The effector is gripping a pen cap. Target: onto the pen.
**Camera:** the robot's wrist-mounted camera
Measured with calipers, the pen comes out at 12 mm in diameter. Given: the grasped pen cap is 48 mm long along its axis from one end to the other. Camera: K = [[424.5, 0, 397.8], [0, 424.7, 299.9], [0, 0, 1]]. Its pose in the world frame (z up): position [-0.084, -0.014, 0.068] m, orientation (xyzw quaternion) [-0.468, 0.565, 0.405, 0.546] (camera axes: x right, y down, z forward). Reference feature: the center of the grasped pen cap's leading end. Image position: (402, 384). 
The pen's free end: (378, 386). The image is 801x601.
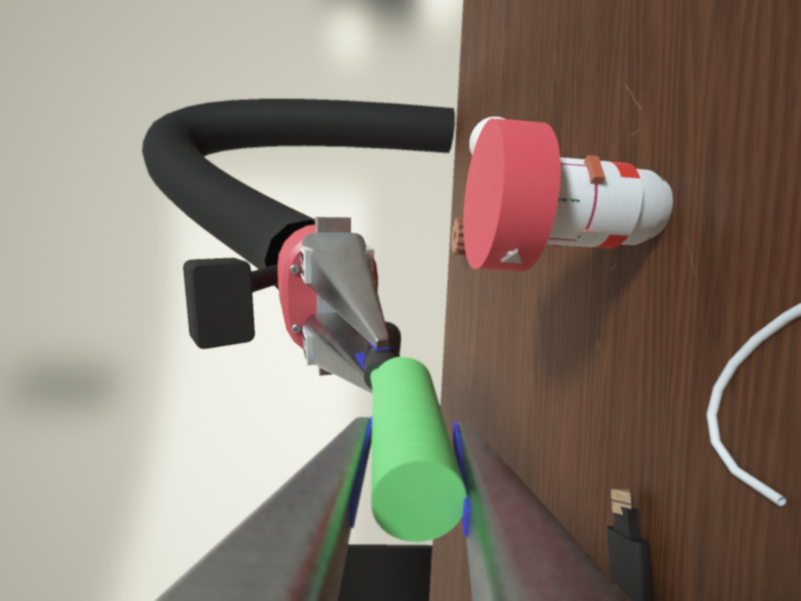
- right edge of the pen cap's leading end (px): (431, 385)
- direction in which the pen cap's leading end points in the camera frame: [-0.05, -0.25, 0.97]
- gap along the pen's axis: 10.2 mm
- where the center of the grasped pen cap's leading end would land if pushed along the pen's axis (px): (402, 369)
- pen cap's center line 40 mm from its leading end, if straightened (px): (400, 473)

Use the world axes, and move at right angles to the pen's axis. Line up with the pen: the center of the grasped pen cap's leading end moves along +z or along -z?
+z

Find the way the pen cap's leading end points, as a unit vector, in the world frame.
[0.47, 0.88, -0.01]

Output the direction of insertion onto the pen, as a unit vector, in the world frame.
[0.48, 0.87, -0.08]

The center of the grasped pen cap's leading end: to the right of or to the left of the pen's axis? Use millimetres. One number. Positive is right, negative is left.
7.3

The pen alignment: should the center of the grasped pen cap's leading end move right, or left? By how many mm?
left, 7.3 mm

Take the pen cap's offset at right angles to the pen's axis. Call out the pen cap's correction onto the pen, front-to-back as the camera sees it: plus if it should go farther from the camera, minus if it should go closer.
+6.5 mm

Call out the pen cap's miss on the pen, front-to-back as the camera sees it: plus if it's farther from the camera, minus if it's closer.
-6.5 mm

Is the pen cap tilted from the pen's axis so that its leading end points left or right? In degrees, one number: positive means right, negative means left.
-4

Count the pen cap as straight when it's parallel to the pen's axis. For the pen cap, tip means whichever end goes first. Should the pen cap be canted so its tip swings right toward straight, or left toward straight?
Right

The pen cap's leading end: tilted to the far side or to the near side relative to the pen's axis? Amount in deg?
0°

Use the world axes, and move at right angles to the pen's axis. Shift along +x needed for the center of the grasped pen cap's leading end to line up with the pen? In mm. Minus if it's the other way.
-5.3

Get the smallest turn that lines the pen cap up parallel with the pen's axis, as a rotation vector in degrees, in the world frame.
[-4, 2, 0]
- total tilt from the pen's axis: 4°
